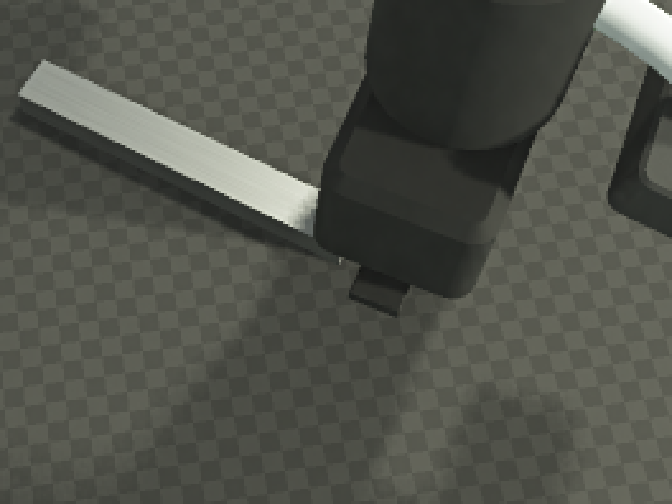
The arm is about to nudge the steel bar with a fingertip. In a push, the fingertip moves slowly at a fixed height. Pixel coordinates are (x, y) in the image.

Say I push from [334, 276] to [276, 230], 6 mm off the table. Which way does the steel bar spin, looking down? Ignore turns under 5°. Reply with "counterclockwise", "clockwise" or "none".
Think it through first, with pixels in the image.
In the image, it goes mostly left.
The center of mass is at [186, 159].
The push's line passes through the center of mass.
Pushing left, through the center of mass, slides it with almost no turn.
Answer: none
